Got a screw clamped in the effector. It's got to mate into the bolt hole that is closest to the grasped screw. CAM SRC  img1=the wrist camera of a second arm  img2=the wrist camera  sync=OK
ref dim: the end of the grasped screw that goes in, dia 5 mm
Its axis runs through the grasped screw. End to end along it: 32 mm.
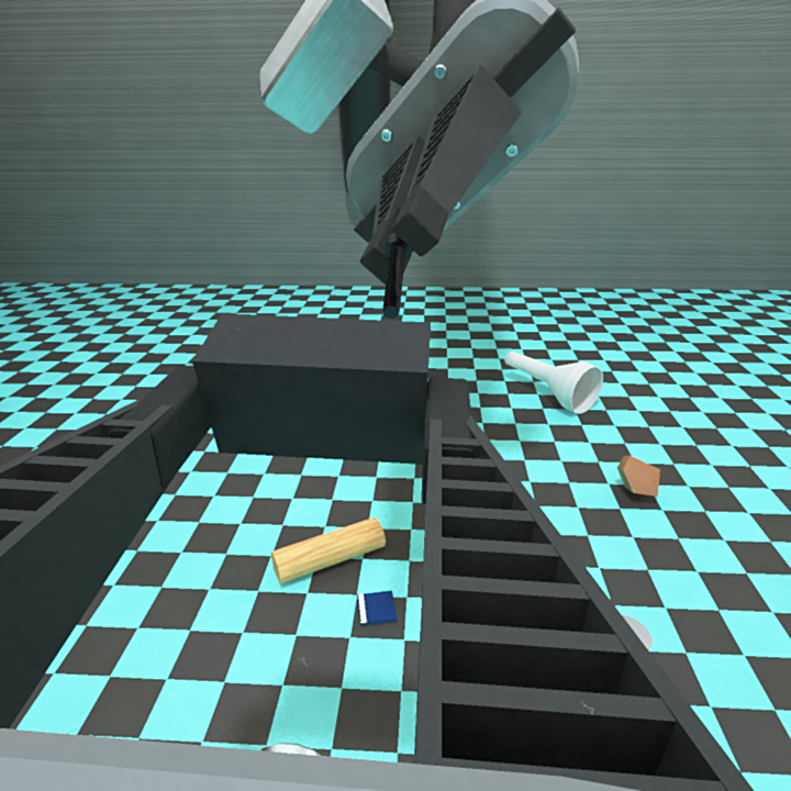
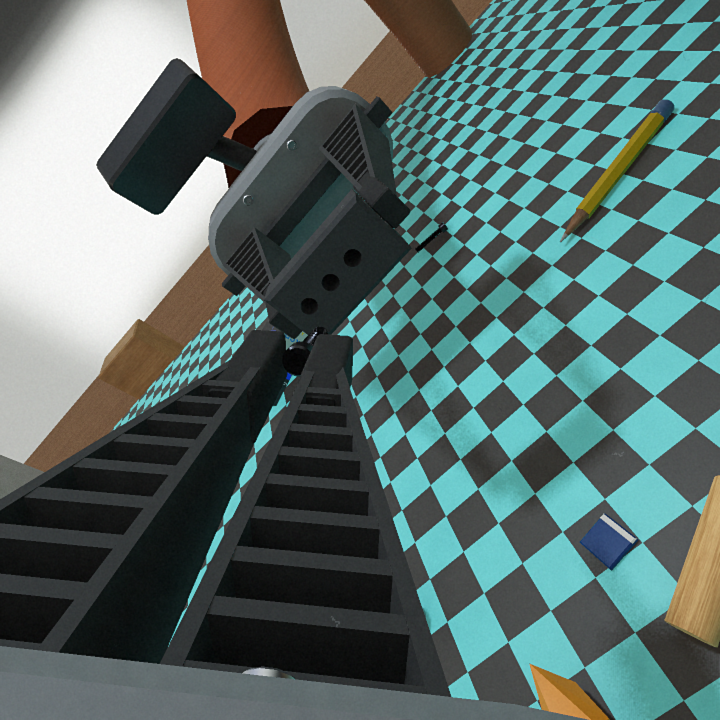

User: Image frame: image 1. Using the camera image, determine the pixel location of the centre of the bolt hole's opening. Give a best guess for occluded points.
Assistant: (391, 363)
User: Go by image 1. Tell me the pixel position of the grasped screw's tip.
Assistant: (390, 313)
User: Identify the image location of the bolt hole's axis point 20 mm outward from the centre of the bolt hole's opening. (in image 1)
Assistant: (397, 319)
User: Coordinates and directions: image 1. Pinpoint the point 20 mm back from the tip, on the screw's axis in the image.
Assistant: (396, 266)
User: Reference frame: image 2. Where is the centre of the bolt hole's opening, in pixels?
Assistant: (309, 306)
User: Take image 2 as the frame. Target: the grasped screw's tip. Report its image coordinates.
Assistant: (320, 334)
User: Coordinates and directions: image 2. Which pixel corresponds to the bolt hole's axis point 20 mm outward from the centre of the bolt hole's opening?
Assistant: (308, 325)
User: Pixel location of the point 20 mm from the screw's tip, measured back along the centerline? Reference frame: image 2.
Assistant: (307, 349)
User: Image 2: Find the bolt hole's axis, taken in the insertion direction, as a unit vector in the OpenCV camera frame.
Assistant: [-0.09, -0.41, 0.91]
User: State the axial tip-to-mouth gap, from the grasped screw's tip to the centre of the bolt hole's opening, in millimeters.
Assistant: 28
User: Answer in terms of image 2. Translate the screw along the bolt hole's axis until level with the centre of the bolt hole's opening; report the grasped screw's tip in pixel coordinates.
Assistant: (319, 305)
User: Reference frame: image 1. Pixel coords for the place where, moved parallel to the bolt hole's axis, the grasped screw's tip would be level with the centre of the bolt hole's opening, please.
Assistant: (381, 371)
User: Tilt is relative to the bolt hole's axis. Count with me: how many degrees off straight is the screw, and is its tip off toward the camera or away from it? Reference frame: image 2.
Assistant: 9 degrees, away from the camera.
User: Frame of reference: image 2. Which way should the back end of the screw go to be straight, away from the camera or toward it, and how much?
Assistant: Away from the camera, 9 degrees.
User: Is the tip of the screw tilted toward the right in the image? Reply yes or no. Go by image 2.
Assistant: yes
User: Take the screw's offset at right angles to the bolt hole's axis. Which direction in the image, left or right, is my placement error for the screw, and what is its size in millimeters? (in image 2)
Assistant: Right, 4 mm
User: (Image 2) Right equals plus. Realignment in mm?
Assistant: -4 mm
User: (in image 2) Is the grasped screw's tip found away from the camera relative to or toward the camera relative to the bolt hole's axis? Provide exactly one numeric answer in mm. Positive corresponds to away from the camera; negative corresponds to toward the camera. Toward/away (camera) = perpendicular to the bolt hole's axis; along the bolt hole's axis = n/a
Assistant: 0
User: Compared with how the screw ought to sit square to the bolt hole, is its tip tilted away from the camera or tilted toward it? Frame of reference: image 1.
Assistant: Away from the camera
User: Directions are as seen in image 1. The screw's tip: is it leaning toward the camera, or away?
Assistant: away
